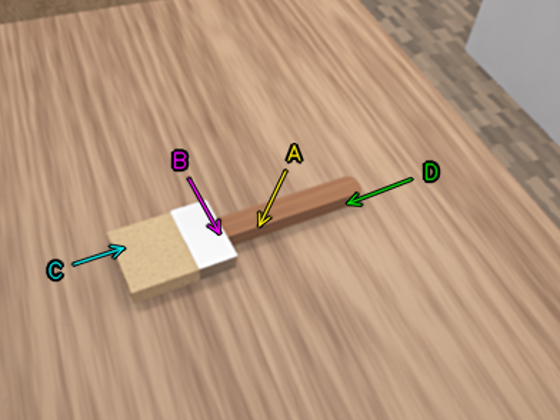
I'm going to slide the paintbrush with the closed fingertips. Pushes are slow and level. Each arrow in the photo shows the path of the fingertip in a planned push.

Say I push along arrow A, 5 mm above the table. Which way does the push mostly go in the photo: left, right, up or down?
down

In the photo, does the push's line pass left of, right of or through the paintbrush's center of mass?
Right of it

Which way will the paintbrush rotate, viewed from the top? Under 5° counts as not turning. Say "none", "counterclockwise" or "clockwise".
clockwise
